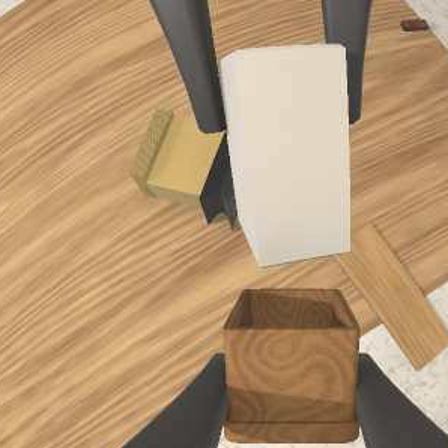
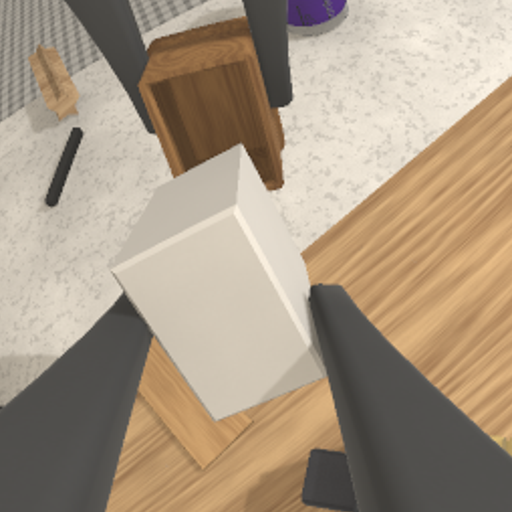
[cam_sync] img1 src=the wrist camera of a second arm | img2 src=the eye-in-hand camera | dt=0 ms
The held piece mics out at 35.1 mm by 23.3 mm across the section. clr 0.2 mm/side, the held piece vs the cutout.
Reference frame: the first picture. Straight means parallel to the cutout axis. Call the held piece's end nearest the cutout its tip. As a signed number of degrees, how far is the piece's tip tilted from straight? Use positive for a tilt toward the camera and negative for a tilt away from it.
-19°
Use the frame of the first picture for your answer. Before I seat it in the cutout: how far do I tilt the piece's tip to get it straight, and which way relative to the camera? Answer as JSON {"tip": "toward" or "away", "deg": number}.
{"tip": "toward", "deg": 19}
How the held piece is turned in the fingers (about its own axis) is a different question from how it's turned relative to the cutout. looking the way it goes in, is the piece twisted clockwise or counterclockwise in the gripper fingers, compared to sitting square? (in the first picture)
counterclockwise
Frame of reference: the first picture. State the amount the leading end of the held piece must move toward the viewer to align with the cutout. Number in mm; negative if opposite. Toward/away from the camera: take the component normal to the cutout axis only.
17.1
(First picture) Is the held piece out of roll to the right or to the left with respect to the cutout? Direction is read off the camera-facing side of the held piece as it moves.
Right
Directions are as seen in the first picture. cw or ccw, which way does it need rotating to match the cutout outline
cw
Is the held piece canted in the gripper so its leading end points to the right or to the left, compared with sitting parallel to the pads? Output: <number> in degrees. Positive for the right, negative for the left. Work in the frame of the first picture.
-1
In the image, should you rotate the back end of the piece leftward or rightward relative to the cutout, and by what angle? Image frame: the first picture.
Rightward, 4°
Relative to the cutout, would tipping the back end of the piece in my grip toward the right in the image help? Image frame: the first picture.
Yes
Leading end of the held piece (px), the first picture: (288, 236)
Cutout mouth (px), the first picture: (291, 305)
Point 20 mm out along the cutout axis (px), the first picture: (291, 225)
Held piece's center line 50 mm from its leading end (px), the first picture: (272, 57)
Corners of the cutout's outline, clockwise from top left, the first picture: (251, 290), (331, 290), (347, 326), (235, 326)
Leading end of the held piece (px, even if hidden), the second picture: (233, 224)
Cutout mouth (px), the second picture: (214, 136)
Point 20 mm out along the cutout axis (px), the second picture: (210, 178)
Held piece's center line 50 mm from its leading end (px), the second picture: (224, 323)
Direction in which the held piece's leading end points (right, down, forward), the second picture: [0.03, -0.45, 0.89]
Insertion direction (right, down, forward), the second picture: [0.02, -0.72, 0.69]
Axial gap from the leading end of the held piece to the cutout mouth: 16.1 mm
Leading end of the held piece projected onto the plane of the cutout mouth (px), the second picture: (234, 188)
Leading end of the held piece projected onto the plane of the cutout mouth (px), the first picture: (288, 290)
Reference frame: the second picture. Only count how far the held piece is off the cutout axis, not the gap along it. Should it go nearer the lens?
Yes
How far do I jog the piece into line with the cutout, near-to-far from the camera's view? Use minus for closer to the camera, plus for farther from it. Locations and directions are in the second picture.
-16.0 mm
